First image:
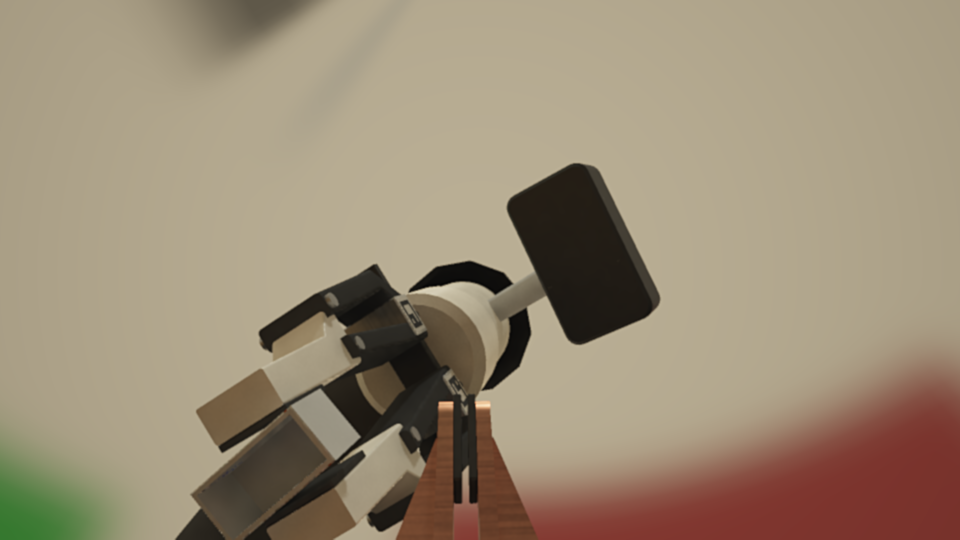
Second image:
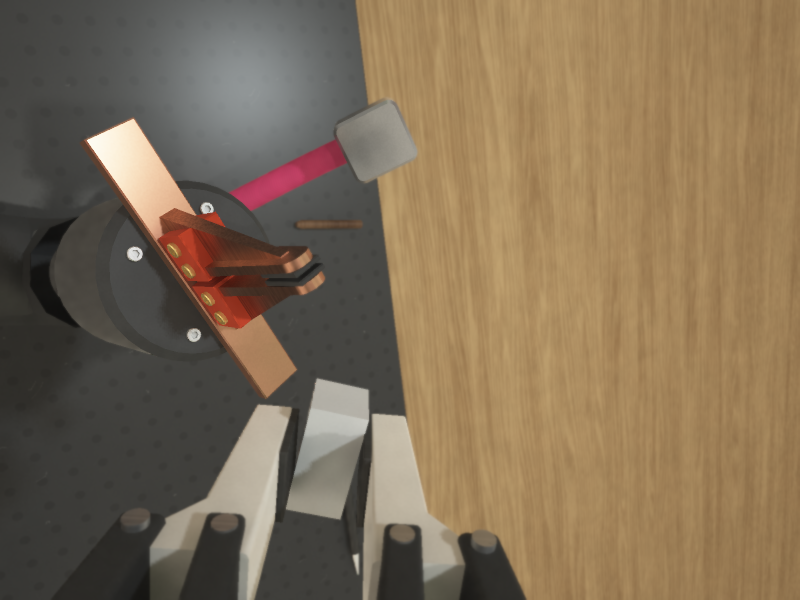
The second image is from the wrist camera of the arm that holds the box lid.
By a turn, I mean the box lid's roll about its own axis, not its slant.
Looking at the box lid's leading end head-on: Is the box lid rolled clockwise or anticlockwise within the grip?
Anticlockwise
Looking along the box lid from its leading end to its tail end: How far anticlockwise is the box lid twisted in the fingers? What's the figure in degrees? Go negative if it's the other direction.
9
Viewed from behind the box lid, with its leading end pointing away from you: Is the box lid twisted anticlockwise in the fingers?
No
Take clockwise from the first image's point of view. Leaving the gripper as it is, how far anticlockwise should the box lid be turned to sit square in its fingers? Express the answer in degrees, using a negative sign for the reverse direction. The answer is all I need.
-9
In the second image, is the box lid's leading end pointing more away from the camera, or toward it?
Away
